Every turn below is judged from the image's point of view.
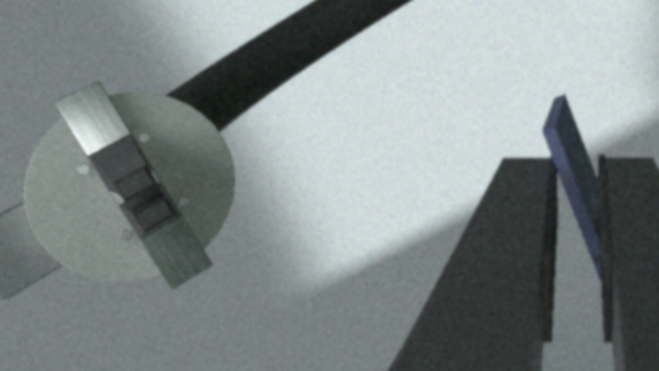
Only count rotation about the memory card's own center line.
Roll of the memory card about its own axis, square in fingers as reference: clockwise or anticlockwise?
Anticlockwise
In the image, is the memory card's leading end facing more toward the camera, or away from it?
Away
